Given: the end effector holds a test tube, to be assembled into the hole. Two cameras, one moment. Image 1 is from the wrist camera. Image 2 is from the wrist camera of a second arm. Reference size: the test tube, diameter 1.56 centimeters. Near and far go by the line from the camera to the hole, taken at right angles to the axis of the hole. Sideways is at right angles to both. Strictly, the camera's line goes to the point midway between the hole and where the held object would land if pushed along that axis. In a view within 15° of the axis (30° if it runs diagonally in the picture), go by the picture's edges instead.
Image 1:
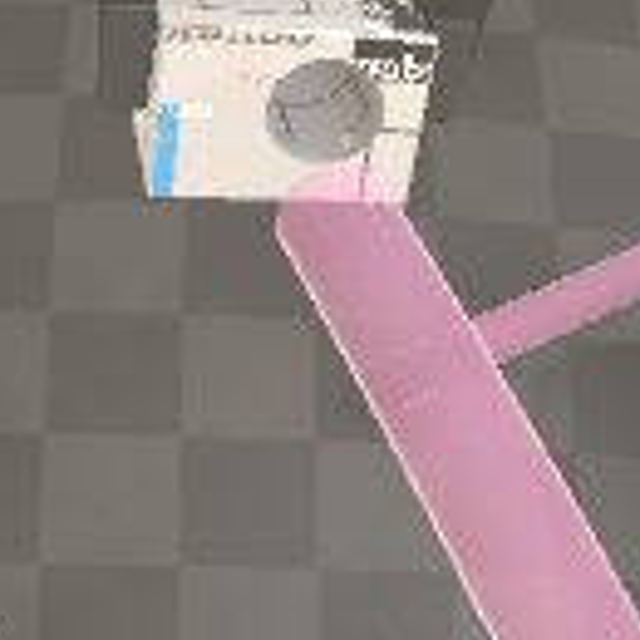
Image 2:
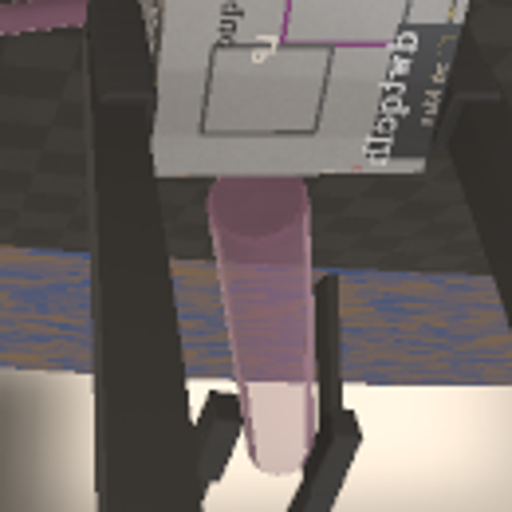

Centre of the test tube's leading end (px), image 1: [327, 203]
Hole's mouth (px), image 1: [325, 112]
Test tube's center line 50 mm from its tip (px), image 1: [500, 507]
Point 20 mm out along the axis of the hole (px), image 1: [354, 178]
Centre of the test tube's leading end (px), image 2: [257, 197]
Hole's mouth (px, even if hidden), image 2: [300, 120]
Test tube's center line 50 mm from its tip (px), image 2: [272, 343]
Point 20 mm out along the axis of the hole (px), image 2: [277, 229]
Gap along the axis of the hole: 17.9 mm
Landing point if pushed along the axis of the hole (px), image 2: [276, 100]
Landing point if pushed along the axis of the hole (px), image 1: [303, 143]
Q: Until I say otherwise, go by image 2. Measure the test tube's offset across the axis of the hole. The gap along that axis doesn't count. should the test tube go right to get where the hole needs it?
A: yes
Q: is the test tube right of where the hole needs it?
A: no
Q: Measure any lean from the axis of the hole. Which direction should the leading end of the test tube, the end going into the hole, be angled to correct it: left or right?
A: right
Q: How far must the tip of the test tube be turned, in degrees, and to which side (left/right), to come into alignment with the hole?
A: 9.5 degrees, right
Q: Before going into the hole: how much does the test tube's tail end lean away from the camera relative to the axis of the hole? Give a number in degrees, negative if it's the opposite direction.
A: 19.7
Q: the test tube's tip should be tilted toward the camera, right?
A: no
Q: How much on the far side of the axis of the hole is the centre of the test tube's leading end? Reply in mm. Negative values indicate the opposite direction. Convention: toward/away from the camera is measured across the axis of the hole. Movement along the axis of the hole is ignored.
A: 3.9
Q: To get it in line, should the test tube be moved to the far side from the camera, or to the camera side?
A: To the camera side, 3.9 mm.
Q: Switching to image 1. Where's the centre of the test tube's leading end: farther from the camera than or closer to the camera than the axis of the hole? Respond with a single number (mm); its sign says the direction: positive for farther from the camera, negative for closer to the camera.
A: 3.4
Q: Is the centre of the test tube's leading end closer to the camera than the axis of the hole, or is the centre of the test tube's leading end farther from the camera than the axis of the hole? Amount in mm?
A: Farther, 3.4 mm
